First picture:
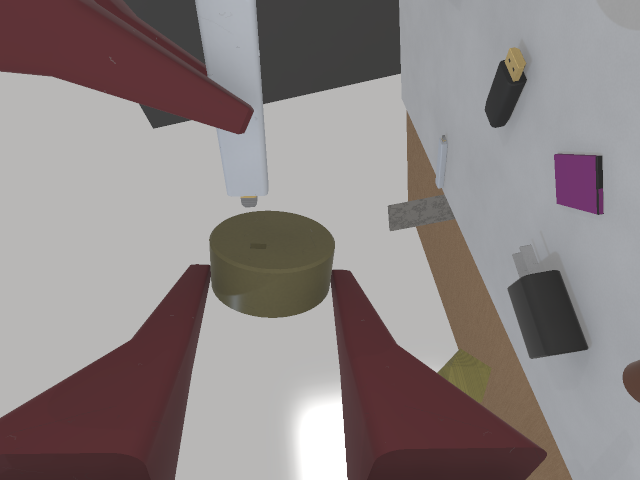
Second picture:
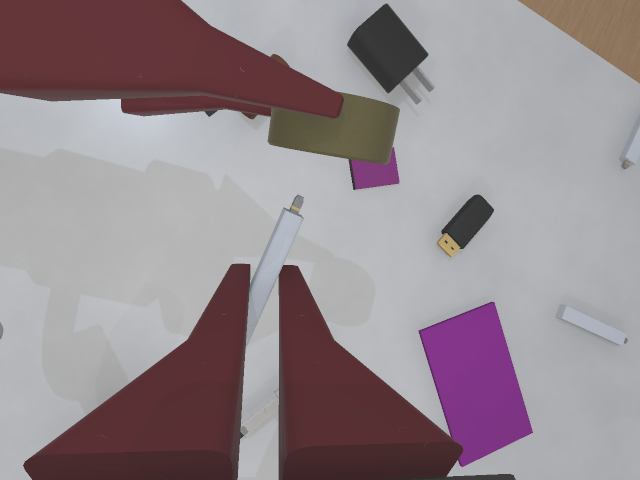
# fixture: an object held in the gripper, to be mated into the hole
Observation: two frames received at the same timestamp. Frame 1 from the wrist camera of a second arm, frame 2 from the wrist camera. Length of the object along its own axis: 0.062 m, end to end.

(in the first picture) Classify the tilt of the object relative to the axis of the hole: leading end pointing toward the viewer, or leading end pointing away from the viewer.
away

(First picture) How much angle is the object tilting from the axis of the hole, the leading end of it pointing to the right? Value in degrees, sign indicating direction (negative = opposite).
5.3

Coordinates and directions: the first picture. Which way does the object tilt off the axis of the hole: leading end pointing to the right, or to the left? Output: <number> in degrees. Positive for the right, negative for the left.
5.3

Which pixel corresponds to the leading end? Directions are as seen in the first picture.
(250, 205)

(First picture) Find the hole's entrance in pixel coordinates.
(258, 246)

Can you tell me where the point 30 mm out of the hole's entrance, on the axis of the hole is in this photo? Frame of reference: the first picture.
(260, 143)

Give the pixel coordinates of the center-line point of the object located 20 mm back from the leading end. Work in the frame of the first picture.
(242, 139)

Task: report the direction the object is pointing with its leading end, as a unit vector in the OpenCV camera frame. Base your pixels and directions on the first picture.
[-0.03, 0.69, 0.72]

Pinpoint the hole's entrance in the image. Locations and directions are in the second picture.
(309, 151)

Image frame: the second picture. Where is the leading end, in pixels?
(300, 195)

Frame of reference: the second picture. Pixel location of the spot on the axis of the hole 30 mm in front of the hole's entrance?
(294, 247)

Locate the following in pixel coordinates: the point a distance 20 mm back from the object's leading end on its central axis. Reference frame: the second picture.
(274, 255)

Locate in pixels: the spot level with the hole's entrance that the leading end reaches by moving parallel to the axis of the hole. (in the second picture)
(307, 151)

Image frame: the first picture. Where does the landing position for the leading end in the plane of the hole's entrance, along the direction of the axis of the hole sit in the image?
(249, 247)
